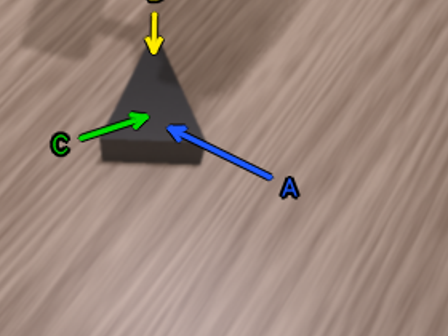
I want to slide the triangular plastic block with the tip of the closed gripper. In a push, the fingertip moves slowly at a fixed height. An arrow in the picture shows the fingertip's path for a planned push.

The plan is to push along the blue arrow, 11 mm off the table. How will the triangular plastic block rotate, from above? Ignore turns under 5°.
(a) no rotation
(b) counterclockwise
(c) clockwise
c
